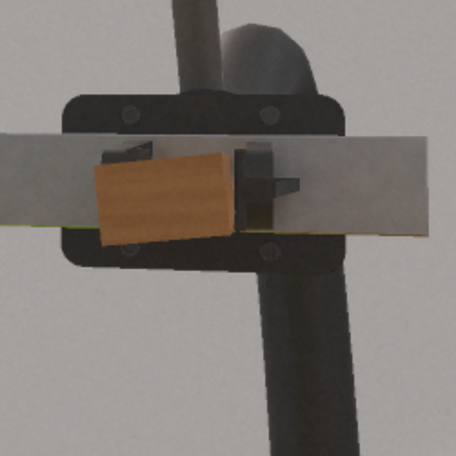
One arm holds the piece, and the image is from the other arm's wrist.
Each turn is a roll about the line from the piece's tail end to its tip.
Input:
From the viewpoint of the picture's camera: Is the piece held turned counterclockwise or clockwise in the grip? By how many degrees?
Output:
counterclockwise, 7°

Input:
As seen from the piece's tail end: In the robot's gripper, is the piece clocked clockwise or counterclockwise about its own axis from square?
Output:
clockwise

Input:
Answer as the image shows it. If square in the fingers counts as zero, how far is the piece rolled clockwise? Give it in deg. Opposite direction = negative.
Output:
-7
